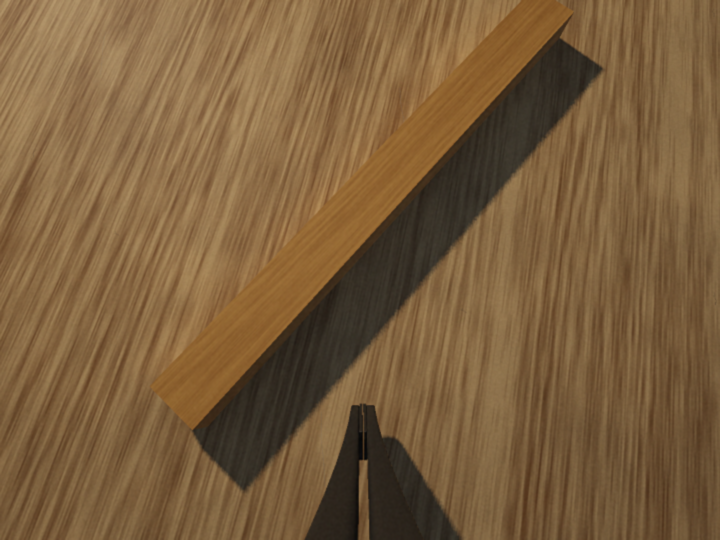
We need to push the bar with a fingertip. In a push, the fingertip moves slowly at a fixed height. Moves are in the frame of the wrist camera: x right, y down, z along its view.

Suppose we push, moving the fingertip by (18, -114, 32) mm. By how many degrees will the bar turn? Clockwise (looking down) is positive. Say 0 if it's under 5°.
0
